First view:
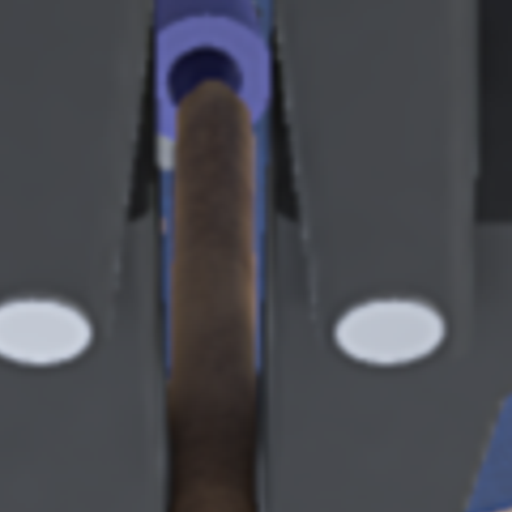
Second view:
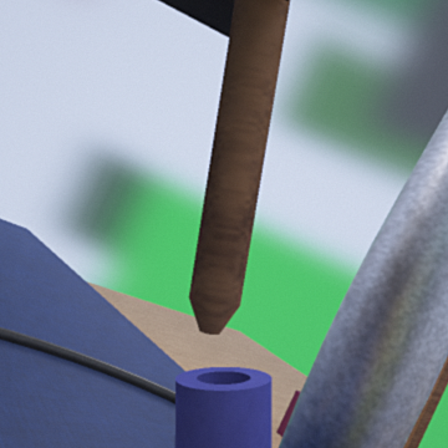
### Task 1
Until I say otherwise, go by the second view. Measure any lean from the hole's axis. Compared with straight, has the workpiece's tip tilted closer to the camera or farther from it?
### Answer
Farther from the camera.

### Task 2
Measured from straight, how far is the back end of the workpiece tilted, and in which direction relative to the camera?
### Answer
6°, toward the camera

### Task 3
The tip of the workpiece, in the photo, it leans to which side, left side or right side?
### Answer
left

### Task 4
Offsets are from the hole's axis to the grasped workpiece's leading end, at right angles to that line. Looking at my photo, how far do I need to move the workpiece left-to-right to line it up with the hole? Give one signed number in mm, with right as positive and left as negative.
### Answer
+1.4 mm

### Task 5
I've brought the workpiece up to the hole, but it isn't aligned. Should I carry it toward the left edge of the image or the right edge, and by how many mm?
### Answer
The right edge, 1.4 mm
